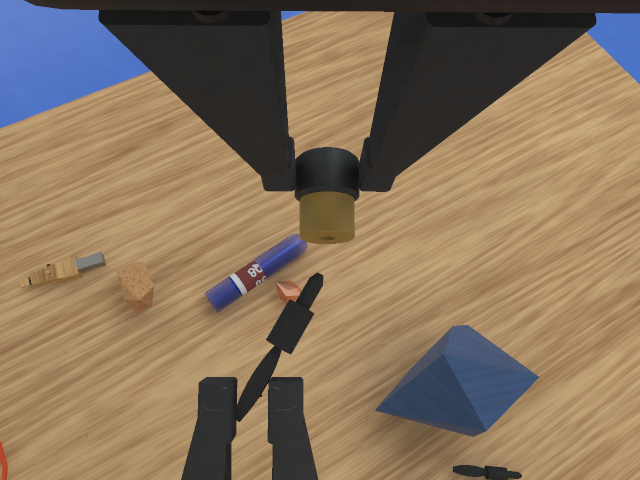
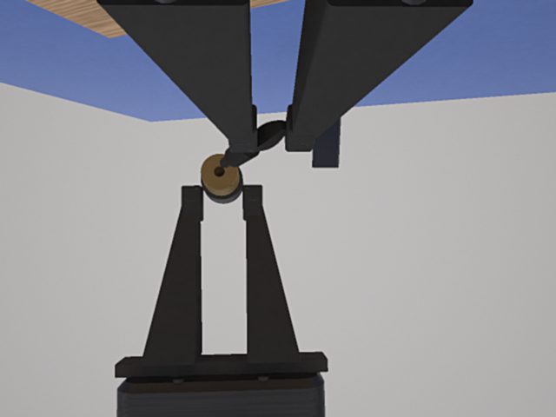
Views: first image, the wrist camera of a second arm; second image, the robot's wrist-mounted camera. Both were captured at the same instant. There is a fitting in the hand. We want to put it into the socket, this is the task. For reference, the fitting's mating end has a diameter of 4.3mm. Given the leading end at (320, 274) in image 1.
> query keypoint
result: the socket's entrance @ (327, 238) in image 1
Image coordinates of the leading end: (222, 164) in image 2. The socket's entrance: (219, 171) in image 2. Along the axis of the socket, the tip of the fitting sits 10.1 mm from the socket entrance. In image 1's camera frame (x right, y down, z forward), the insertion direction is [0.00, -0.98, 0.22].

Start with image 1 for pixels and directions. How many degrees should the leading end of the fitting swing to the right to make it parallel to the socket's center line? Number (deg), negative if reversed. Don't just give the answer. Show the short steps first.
Leading end at (320, 274)
30 mm back along its center line: (264, 370)
If it were straight, that would be at (320, 386)
The difference has a component of 56.2 px to the left
At about 3.76 px/mm, that's 56.2 / 3.76 = 14.9 mm
Its back end leans asin(14.9 / 30) = 30° that way, so its leading end points to the right
So: -30
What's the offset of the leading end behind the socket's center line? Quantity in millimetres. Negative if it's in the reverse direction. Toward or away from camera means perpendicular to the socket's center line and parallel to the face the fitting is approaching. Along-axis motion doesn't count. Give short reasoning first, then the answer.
Image 1: leading end at (320, 274), socket at (327, 238)
Image 2: leading end at (222, 164), socket at (219, 171)
Let g be the gap along the axis, d the offset away from image 1's camera, and s the offset to the right in image 1
s ≈ -1.9 mm
In image 1 it looks 9.9 mm out along the axis: 0.97 g + 0.23 d = 9.9
In image 2 it looks 2.3 mm out along the axis: 0.27 g + 0.92 d + 0.27 s = 2.3
Solving: g = 10.2 mm, d = 0.1 mm
So: +0.1
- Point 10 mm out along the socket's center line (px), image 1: (327, 273)
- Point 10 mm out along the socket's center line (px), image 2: (217, 164)
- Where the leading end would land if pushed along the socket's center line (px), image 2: (224, 171)
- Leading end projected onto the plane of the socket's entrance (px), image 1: (320, 238)
